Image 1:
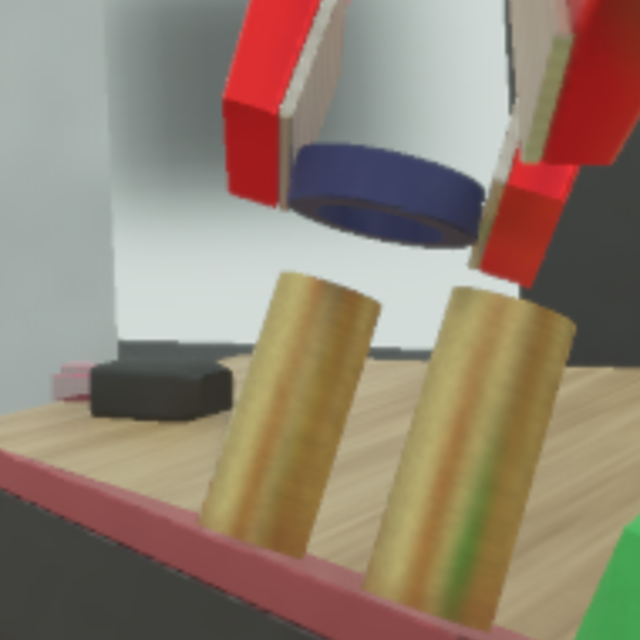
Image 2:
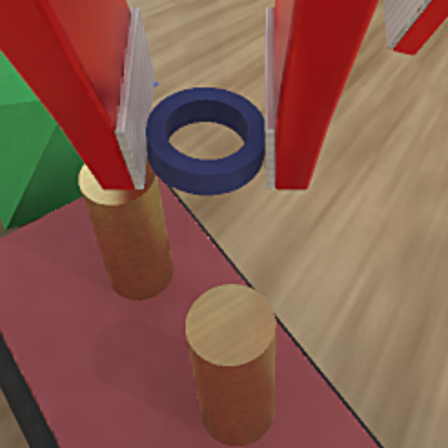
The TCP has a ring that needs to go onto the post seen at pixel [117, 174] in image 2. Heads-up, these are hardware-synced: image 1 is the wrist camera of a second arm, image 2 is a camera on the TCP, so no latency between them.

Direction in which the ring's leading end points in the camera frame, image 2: [-0.10, 0.67, 0.73]
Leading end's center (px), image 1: [379, 224]
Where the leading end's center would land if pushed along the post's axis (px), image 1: [368, 258]
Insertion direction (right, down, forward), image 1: [-0.31, 0.91, -0.26]
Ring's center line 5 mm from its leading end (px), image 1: [390, 176]
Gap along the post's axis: 3.6 mm
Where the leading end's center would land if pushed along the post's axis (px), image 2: [207, 165]
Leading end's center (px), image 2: [206, 150]
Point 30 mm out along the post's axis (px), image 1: [593, 32]
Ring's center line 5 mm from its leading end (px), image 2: [207, 130]
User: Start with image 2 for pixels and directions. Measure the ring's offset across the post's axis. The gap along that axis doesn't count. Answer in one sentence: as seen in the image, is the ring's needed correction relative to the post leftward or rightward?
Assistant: Its needed correction is leftward.
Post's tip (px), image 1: [513, 307]
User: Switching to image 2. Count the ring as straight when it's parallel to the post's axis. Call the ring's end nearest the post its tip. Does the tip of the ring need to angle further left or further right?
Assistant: Further right
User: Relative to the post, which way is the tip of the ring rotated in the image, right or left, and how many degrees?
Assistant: Left, 5 degrees
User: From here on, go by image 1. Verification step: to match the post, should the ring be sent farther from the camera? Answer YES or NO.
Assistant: YES
